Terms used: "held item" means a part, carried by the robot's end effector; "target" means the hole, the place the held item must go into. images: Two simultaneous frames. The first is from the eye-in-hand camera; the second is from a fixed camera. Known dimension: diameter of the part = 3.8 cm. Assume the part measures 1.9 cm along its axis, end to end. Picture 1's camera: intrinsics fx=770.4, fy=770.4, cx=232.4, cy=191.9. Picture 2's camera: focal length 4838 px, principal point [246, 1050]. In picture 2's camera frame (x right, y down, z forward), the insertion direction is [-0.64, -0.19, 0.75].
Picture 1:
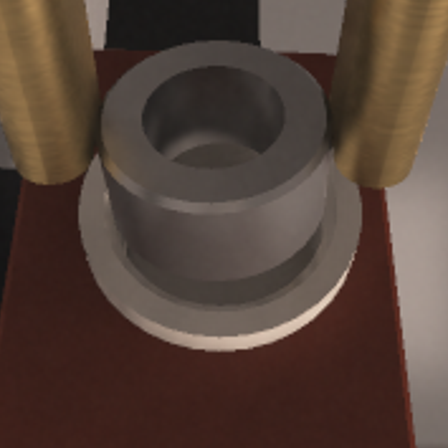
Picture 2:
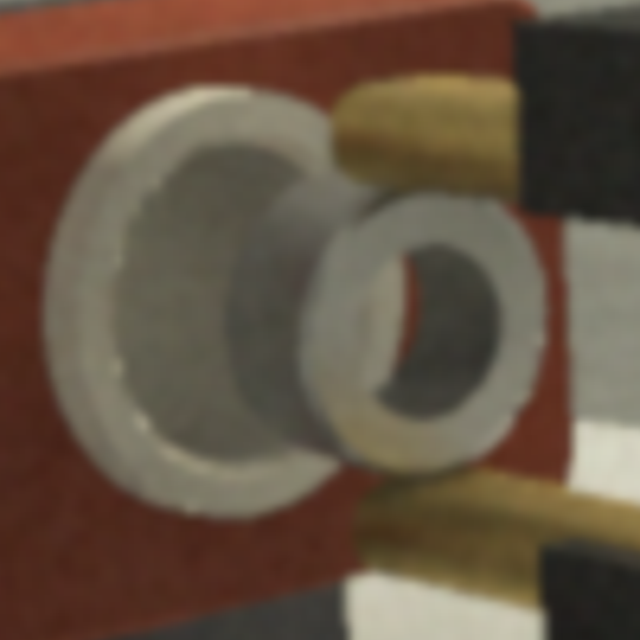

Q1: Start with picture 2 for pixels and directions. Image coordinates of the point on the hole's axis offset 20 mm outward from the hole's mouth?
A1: [343, 317]
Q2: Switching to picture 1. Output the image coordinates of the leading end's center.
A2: [218, 190]
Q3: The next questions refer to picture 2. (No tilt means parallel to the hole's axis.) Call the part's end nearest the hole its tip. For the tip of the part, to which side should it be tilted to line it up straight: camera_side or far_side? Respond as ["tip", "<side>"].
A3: ["tip", "camera_side"]
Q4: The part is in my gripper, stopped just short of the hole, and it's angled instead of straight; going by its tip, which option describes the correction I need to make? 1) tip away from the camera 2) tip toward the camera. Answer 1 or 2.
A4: 2
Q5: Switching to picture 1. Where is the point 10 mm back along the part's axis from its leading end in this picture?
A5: [215, 152]
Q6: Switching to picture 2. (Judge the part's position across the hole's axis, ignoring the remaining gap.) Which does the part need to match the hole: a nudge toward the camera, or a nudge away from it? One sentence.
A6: It needs a nudge toward the camera.
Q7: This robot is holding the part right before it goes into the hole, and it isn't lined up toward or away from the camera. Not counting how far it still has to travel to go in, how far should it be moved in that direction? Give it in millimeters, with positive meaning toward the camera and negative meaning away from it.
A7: +5.6 mm
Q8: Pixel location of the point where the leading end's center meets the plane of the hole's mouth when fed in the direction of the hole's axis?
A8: [278, 303]
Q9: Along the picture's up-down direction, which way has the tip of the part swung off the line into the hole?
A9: Upward
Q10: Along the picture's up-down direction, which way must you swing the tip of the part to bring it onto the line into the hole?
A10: Downward
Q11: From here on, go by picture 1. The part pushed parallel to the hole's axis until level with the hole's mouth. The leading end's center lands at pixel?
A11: [217, 227]
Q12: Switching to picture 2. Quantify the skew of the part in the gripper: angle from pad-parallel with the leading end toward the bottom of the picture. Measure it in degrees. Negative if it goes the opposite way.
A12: -3
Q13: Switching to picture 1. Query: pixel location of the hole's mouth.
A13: [220, 202]
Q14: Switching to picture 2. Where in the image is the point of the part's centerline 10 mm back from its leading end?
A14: [390, 322]
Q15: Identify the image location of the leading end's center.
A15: [347, 311]
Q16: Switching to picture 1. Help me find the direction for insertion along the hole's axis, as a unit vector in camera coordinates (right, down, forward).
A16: [-0.02, 0.51, 0.86]
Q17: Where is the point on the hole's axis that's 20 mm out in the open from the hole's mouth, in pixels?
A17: [221, 145]
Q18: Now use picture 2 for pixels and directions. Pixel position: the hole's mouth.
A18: [245, 305]
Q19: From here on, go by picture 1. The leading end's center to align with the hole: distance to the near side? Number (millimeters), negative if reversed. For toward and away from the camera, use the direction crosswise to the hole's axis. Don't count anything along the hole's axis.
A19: -5.7
